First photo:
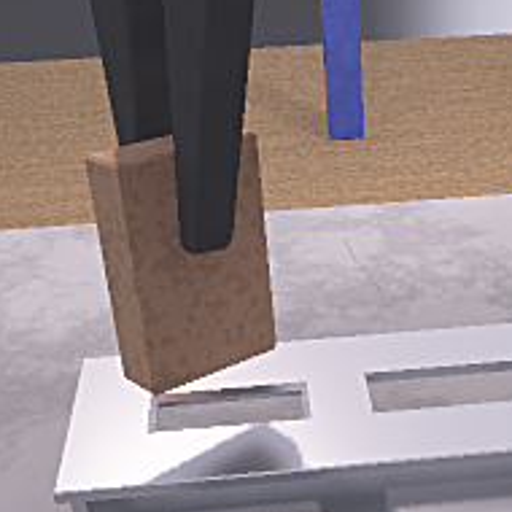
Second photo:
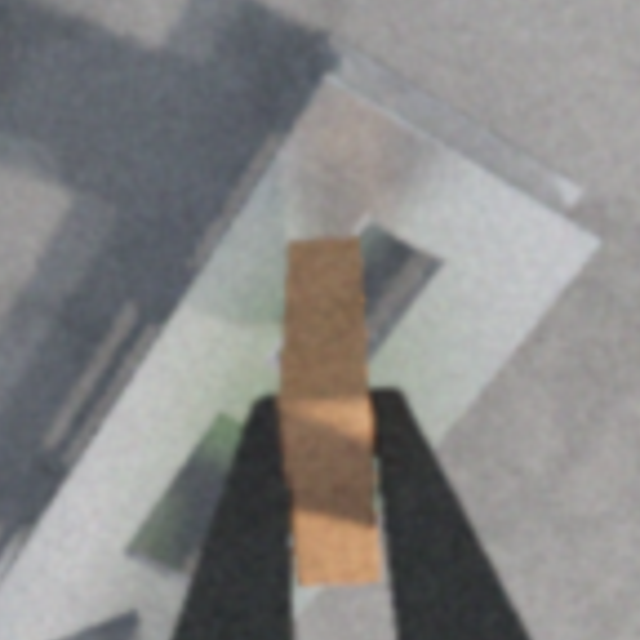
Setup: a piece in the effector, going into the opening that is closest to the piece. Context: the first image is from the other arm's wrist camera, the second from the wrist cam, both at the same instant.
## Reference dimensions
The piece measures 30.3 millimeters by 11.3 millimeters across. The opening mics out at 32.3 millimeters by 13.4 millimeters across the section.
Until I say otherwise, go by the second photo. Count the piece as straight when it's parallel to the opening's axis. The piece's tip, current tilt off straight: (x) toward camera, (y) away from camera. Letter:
x
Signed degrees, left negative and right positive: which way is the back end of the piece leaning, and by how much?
+3.0°
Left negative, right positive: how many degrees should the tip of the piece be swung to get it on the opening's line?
3.0°
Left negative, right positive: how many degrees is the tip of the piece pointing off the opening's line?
-3.0°
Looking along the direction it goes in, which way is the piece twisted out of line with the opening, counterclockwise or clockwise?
It's twisted 35.6° counterclockwise out of line.
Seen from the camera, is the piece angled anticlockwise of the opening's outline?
Yes
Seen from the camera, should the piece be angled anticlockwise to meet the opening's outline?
No
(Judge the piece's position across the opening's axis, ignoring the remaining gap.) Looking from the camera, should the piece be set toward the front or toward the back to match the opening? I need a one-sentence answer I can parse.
It should be set toward the back.
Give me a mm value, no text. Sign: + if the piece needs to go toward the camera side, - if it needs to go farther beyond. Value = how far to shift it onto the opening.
-6.4
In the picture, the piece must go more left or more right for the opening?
More right
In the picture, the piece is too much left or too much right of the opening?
Too much left
